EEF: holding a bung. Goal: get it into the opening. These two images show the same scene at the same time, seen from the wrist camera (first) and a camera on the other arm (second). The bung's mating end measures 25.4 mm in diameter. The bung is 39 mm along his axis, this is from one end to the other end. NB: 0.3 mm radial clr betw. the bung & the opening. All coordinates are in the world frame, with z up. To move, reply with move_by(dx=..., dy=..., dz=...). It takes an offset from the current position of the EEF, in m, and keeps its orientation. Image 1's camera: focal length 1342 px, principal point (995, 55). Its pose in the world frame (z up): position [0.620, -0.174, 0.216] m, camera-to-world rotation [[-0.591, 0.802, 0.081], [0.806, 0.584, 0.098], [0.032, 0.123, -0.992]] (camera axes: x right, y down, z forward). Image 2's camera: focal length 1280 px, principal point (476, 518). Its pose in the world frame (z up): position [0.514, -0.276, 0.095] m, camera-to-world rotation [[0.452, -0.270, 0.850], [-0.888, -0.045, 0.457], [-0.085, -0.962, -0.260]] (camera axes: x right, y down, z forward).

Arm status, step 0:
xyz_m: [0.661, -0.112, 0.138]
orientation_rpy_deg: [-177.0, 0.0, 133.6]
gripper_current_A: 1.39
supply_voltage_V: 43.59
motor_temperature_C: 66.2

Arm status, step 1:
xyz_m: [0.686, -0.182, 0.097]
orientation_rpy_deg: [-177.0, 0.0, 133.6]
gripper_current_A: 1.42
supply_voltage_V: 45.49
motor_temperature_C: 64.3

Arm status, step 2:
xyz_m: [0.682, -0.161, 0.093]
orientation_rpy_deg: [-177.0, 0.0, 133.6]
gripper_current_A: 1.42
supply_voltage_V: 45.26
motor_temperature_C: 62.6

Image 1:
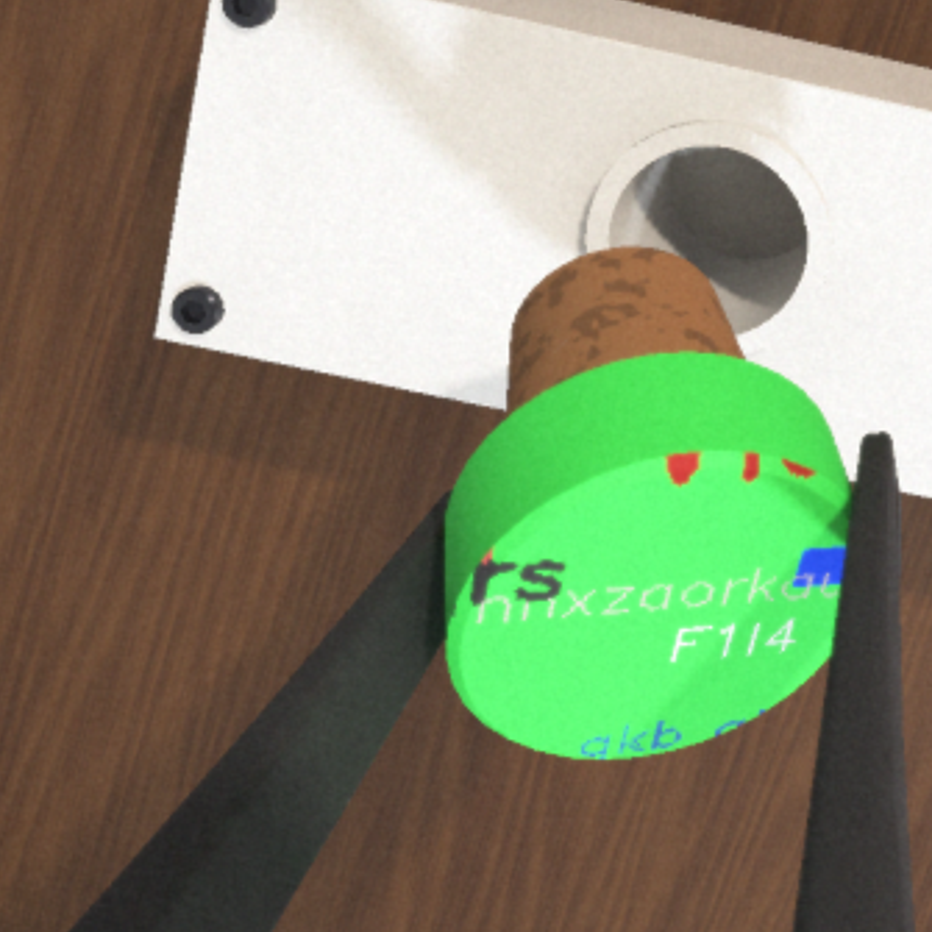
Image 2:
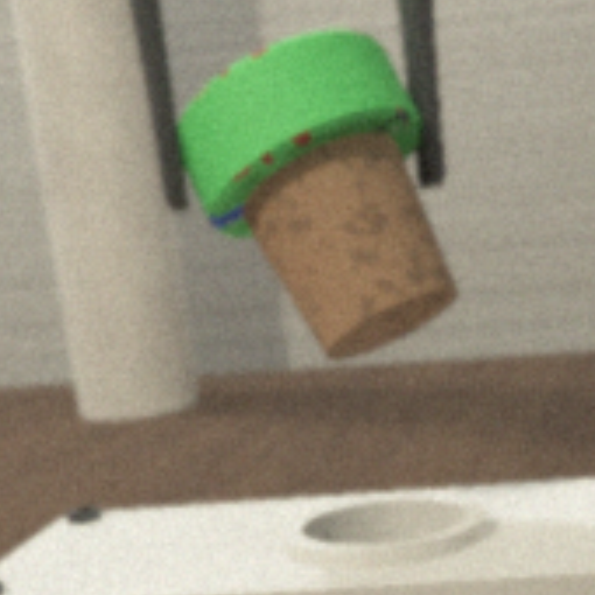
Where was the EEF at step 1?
[0.686, -0.182, 0.097]
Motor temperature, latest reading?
62.6 C
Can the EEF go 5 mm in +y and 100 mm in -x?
move_by(dx=-0.100, dy=0.005, dz=0.000)
